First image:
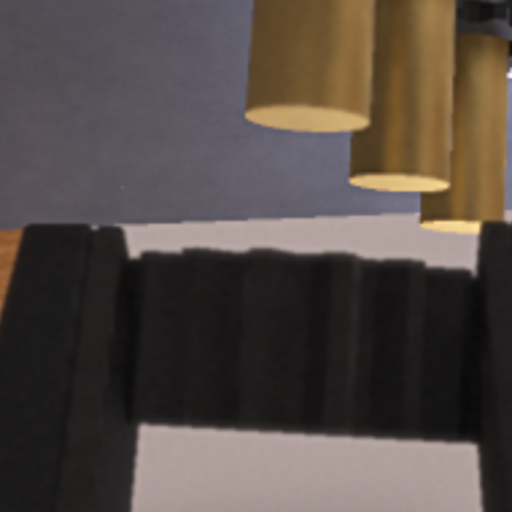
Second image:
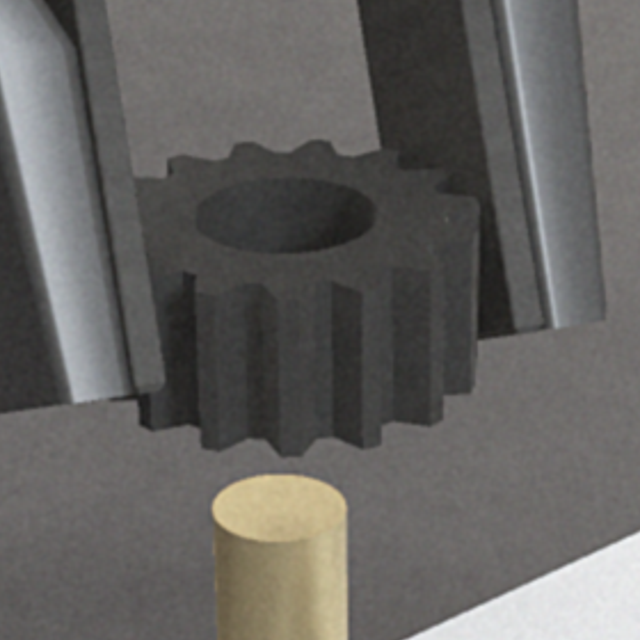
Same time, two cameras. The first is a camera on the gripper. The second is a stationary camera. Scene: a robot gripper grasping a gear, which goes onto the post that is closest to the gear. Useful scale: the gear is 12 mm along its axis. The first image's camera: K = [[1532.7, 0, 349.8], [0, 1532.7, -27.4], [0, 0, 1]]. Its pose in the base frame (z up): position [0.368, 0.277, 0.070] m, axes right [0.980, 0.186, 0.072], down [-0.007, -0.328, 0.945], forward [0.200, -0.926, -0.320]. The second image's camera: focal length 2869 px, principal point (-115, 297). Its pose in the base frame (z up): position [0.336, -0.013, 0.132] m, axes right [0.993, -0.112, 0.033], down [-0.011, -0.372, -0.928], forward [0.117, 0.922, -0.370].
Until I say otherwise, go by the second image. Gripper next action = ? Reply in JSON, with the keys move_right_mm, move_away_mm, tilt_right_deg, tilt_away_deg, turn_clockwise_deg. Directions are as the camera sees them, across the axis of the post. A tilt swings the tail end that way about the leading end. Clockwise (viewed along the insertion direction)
{"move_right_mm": -0.8, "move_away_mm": -0.4, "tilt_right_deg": 0, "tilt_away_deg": 0, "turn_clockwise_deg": 0}
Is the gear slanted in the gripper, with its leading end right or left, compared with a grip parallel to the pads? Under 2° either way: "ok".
right
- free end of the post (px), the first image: (306, 119)
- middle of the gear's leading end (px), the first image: (309, 269)
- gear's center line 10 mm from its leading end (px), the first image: (300, 411)
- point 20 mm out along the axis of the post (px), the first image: (289, 394)
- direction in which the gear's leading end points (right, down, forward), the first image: [0.06, -0.96, 0.29]
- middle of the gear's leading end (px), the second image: (287, 365)
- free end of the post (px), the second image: (279, 507)
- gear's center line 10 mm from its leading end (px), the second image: (285, 234)
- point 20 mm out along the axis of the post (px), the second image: (274, 252)
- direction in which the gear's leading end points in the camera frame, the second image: [0.08, 0.90, 0.44]
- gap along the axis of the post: 11 mm
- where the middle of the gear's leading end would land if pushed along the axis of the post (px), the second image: (290, 504)
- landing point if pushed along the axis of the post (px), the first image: (318, 120)
